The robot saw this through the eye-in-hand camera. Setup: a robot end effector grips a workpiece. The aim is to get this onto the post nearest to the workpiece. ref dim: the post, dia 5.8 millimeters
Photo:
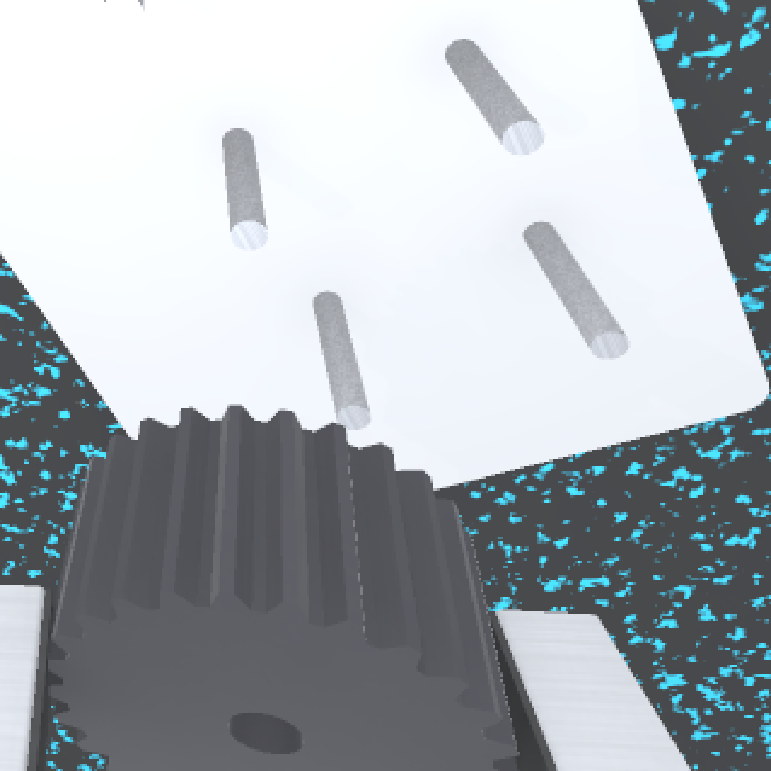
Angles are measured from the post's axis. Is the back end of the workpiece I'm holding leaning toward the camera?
No.
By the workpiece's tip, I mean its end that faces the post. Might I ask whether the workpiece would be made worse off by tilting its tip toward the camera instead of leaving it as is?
Yes
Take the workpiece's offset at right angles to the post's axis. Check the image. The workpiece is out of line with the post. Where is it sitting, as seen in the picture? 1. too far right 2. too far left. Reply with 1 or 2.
2
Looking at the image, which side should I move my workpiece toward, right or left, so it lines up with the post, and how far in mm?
Right, 2.0 mm
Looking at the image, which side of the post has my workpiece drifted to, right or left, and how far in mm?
Left, 2.0 mm
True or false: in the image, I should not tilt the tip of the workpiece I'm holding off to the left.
False
